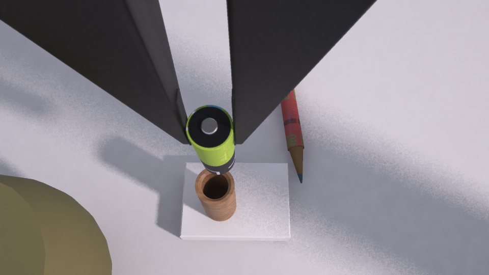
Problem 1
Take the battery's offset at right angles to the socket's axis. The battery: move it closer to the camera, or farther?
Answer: Farther

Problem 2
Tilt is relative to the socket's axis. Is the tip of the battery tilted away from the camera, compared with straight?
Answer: Yes

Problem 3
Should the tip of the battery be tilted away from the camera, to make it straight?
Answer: No

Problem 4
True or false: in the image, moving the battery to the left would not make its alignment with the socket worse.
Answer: True

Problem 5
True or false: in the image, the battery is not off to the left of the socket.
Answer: True
